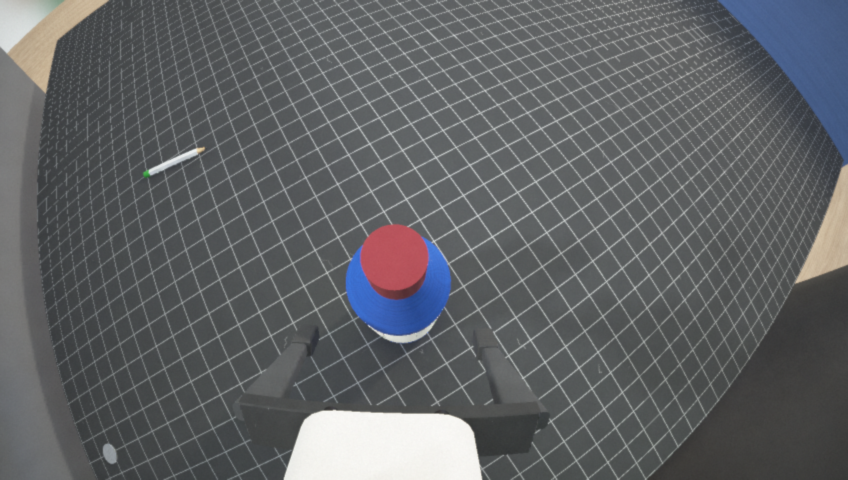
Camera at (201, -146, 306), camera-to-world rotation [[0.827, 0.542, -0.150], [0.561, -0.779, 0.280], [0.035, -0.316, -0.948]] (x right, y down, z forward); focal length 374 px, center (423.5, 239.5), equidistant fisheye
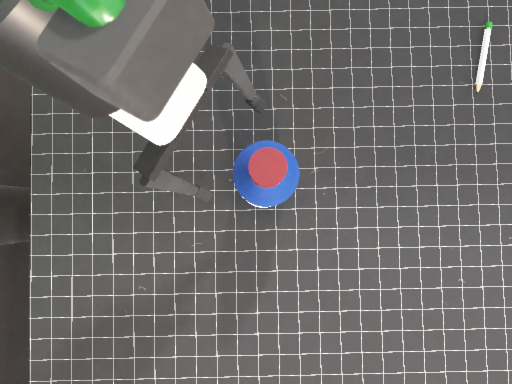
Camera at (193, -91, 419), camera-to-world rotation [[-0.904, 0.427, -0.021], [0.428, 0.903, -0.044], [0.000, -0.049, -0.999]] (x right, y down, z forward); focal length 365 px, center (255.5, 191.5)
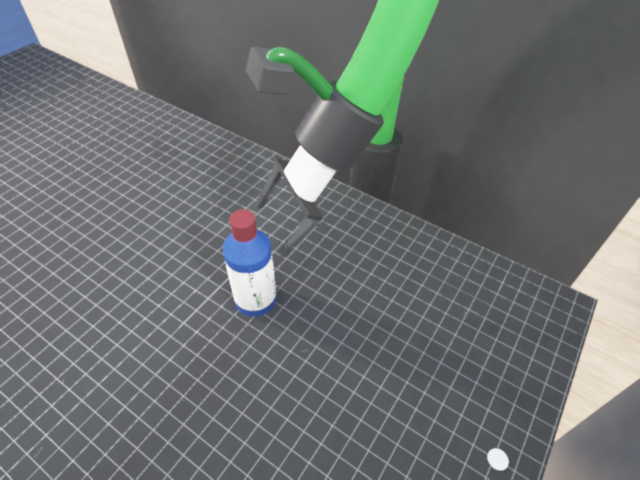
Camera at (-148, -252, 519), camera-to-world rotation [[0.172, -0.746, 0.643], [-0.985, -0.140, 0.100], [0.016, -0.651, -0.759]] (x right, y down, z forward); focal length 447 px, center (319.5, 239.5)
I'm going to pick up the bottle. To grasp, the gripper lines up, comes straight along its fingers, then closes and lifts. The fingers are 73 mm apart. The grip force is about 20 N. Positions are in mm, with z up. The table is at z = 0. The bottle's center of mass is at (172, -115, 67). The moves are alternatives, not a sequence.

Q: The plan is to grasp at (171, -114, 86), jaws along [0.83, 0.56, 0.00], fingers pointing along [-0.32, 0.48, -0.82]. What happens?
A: It's held firmly, and lifts cleanly.

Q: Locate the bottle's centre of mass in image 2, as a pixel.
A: (264, 178)

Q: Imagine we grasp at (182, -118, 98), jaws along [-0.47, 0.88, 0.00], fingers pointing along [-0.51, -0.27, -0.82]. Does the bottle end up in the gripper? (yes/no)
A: yes

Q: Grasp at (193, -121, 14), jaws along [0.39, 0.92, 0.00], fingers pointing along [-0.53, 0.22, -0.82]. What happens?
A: It slips out as the fingers close.

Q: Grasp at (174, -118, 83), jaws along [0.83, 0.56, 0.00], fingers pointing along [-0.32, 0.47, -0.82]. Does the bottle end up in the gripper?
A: Yes
